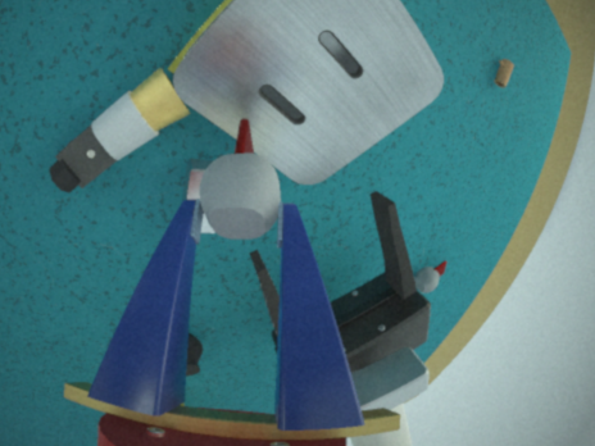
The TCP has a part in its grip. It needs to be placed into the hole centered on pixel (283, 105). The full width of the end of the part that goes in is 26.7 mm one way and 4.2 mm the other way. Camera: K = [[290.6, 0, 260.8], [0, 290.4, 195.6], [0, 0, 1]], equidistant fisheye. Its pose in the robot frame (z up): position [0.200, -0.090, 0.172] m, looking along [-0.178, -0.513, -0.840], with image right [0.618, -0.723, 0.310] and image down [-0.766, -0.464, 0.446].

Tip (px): (247, 139)
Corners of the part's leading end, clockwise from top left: (239, 119), (248, 118), (255, 158), (247, 158)
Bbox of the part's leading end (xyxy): [239, 118, 255, 158]
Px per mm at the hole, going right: 2.0
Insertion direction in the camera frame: [-0.04, -0.71, 0.70]
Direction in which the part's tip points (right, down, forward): [0.05, -0.77, 0.63]
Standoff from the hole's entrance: 15.3 mm
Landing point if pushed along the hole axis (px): (247, 123)

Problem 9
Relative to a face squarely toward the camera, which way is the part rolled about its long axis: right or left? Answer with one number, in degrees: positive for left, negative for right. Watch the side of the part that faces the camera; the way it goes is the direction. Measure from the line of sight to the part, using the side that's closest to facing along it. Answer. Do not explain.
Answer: 13

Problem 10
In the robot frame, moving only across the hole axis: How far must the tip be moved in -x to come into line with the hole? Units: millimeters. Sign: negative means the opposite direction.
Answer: -18.0

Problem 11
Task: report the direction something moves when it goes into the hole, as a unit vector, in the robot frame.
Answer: [0.40, 0.00, -0.92]

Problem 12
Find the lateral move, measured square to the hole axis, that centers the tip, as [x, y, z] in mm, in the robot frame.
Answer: [18.0, -5.8, 7.8]

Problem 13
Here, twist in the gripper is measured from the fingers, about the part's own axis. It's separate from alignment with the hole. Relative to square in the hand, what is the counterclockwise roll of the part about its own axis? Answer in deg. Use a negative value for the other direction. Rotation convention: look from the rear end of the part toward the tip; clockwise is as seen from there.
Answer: 6

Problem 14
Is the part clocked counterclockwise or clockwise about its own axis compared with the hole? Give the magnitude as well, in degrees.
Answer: Clockwise, 40 deg

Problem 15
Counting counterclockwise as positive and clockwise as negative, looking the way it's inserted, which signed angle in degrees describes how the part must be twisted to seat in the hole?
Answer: 40°

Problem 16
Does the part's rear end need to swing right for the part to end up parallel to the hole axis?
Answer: Yes

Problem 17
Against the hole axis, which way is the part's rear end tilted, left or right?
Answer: Left

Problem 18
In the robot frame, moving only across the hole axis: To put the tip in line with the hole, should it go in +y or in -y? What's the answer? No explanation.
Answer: -y

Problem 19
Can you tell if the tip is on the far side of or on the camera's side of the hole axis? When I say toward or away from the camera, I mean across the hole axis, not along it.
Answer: Far side

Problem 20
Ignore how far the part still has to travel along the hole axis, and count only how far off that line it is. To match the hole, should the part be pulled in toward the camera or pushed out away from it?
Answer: Pulled in

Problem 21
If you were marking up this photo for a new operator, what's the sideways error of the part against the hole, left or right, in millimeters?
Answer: Left, 18.7 mm

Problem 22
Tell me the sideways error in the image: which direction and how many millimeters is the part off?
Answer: Left, 18.7 mm

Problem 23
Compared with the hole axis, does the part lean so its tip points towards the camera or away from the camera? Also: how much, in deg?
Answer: Towards, 5 deg

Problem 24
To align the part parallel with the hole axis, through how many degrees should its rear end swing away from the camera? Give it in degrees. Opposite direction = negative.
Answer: -5
